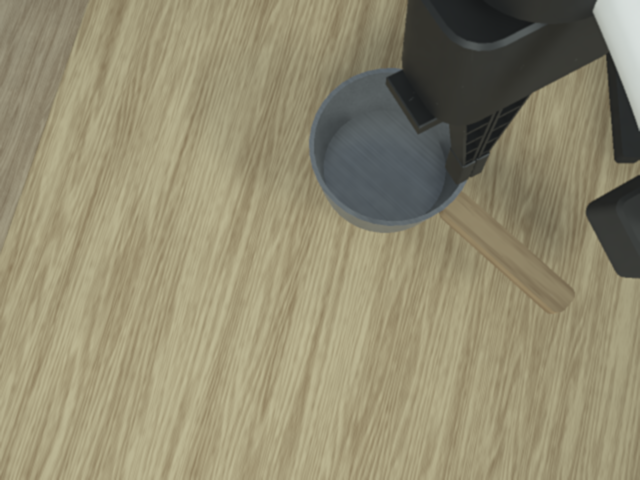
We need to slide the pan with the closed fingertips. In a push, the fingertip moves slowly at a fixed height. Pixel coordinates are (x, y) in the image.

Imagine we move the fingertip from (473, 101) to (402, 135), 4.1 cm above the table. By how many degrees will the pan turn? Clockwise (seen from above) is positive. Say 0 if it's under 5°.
-14
